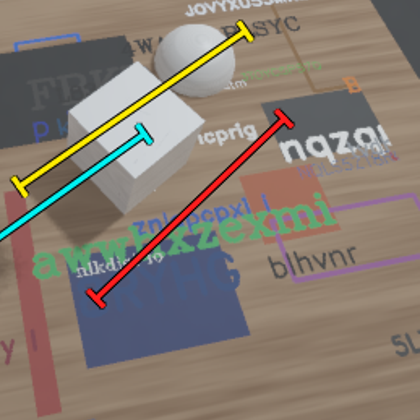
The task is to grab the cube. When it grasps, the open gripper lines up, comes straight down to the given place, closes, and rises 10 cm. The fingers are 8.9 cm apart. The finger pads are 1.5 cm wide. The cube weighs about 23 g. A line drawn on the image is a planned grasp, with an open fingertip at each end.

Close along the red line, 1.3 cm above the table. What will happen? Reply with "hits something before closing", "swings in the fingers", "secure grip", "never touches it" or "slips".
never touches it
